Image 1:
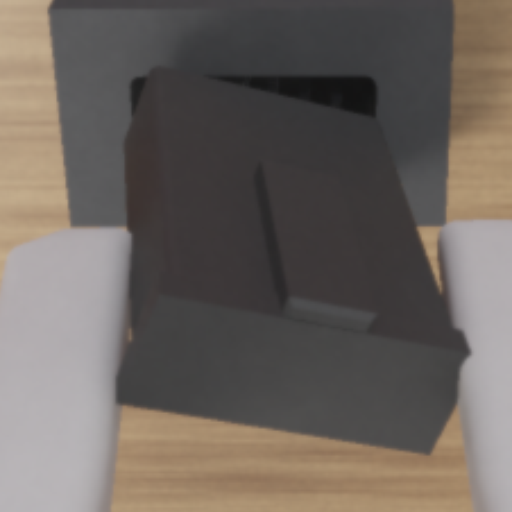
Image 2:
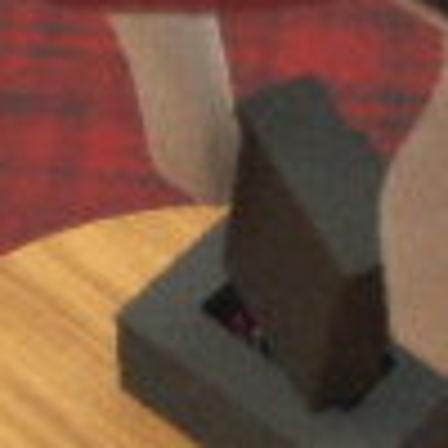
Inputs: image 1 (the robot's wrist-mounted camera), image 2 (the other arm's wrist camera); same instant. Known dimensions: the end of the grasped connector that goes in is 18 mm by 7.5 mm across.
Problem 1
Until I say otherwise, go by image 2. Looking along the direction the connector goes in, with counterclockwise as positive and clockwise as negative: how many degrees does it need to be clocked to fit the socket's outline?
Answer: 21°

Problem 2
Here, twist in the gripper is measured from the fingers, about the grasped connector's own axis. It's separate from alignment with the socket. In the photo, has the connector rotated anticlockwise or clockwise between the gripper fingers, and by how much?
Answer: It has rotated 21° clockwise between the fingers.

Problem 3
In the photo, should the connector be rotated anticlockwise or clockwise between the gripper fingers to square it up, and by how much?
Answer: It should be rotated 21° anticlockwise between the fingers.

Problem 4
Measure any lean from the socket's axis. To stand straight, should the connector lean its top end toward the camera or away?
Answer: away

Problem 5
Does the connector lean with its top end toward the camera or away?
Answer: toward

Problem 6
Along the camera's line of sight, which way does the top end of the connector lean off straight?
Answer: Toward the camera

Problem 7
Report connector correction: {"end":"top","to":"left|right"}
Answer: {"end":"top","to":"left"}

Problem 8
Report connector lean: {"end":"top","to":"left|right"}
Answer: {"end":"top","to":"right"}
